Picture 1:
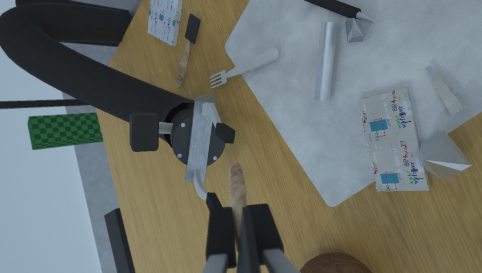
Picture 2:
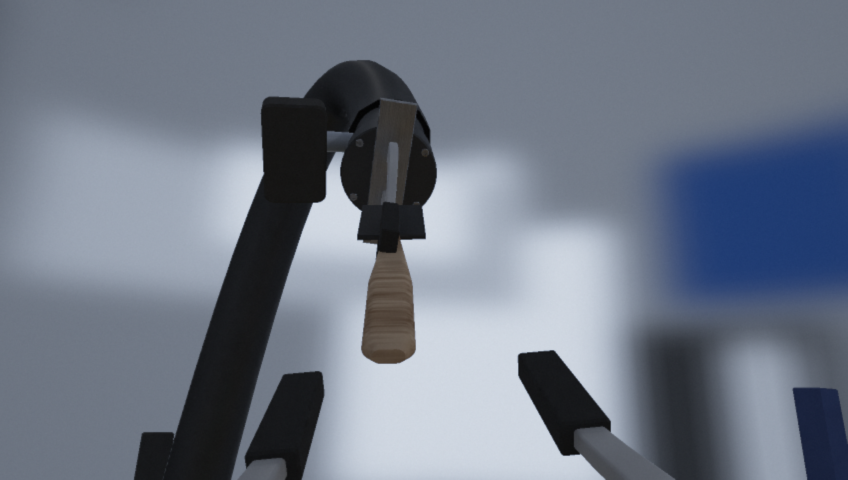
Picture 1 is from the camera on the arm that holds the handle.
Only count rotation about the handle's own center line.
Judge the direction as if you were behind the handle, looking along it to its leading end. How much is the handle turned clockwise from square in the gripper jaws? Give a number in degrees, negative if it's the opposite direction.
9
